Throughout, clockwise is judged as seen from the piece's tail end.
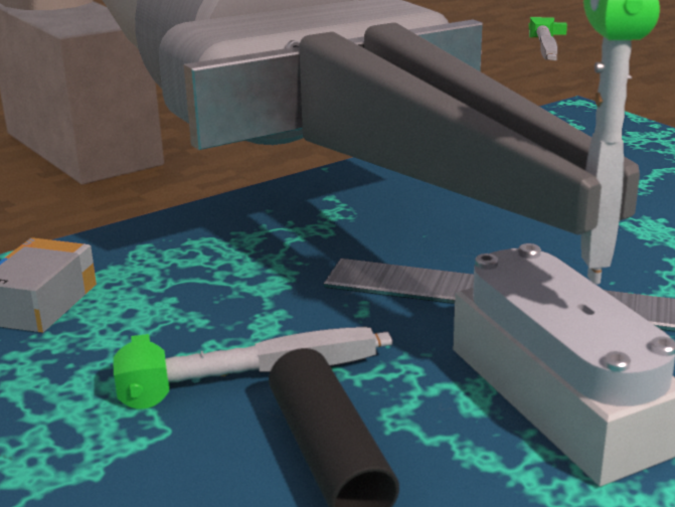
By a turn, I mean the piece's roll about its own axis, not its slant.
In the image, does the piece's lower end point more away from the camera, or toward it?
Away
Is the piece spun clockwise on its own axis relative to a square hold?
Yes
